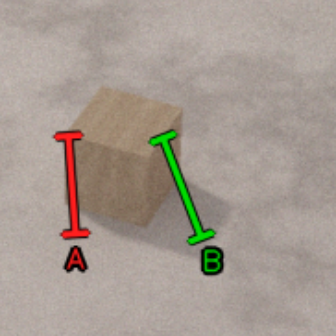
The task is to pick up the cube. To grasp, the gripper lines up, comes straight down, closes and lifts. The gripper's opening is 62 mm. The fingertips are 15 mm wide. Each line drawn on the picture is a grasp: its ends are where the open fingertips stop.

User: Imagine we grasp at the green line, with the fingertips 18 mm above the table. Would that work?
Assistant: No
